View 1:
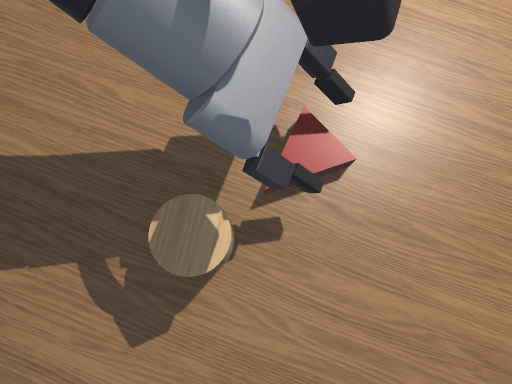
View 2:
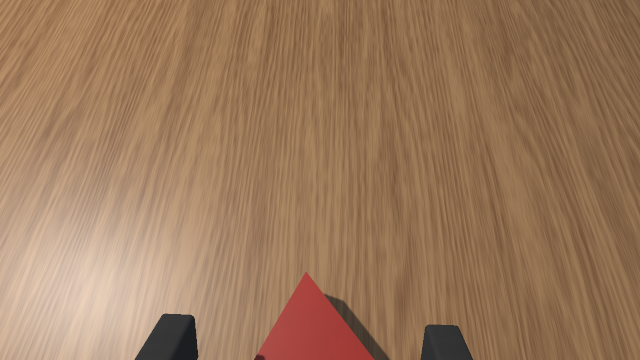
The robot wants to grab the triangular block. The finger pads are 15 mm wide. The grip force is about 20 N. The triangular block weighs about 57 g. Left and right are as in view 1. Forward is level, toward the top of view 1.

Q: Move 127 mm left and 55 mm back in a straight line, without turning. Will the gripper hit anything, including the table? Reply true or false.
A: true
